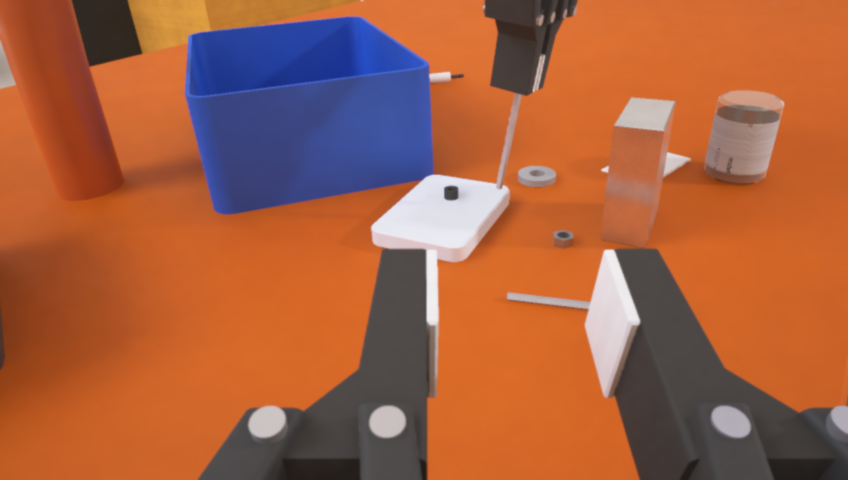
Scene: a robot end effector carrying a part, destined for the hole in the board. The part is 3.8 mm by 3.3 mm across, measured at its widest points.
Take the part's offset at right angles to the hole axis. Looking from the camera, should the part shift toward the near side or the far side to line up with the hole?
Far side
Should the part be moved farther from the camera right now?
Yes
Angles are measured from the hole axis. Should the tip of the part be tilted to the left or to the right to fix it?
The tip should be tilted to the right.
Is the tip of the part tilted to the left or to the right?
The tip is tilted to the left.
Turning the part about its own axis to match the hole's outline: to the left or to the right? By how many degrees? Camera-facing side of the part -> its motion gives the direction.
Hard to tell from this view: somewhere between 4.0 degrees left and 62.0 degrees right. A closer look or another angle would help.
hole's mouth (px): (451, 188)
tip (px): (498, 188)
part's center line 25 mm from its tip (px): (507, 145)
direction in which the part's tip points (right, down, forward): [-0.12, 0.86, 0.50]
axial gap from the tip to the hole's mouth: 5 mm
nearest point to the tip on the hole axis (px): (450, 181)
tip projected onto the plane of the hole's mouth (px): (498, 195)
